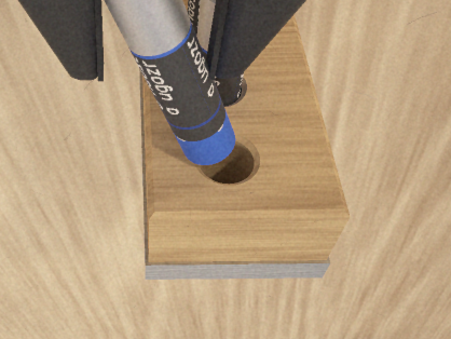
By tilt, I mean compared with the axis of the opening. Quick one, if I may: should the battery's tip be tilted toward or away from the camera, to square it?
Toward

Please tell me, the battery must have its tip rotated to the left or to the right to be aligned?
To the left.

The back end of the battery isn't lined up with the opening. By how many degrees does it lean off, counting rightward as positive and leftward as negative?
-19°

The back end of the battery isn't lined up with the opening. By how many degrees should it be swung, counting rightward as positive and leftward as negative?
+19°

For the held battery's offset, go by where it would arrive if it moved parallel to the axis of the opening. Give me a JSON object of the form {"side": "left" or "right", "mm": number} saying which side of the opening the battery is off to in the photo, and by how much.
{"side": "left", "mm": 4}

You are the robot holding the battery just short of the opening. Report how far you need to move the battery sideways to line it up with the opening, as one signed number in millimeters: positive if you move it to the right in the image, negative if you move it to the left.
+4 mm
